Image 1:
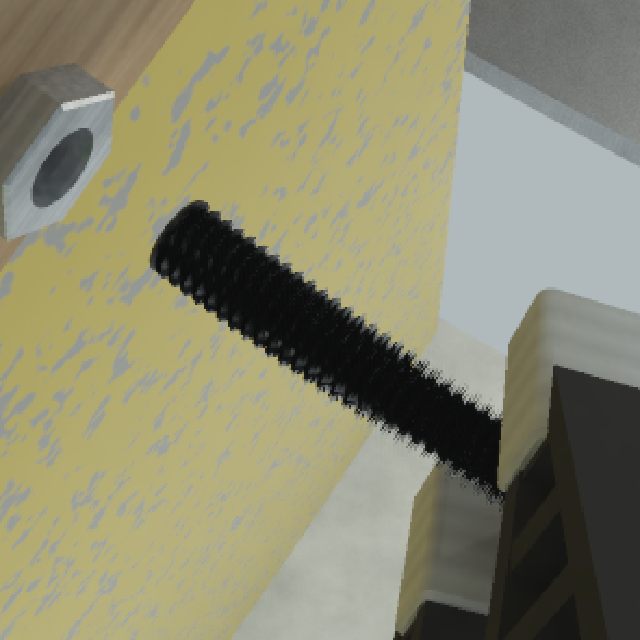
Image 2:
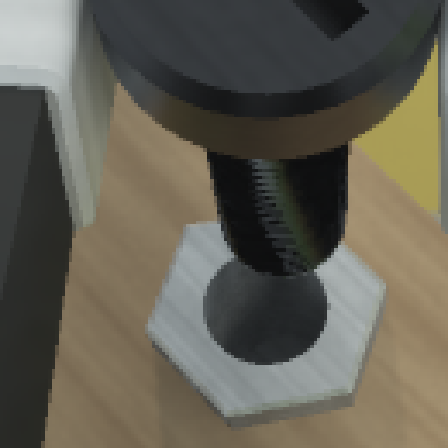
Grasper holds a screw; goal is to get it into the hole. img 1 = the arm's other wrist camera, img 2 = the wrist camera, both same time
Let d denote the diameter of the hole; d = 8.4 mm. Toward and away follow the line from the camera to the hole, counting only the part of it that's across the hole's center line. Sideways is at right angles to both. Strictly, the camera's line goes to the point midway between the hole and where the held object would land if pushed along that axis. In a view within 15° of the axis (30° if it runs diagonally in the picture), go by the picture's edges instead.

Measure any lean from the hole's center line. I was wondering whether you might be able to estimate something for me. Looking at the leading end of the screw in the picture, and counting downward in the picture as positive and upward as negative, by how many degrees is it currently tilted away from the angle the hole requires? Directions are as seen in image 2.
-2°
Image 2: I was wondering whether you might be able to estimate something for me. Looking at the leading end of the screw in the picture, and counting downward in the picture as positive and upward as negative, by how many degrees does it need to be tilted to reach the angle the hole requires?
+2°
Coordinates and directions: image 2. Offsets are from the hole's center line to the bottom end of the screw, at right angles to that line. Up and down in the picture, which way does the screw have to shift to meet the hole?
Down
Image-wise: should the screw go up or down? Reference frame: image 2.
Down
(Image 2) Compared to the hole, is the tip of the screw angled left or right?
Left.
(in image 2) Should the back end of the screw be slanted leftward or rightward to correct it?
It should be slanted leftward.
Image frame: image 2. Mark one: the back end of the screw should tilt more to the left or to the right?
left
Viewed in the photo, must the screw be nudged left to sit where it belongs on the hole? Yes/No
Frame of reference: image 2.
Yes
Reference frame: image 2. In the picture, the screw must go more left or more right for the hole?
More left
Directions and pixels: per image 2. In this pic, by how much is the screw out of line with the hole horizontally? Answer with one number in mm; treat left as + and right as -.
-1.7 mm
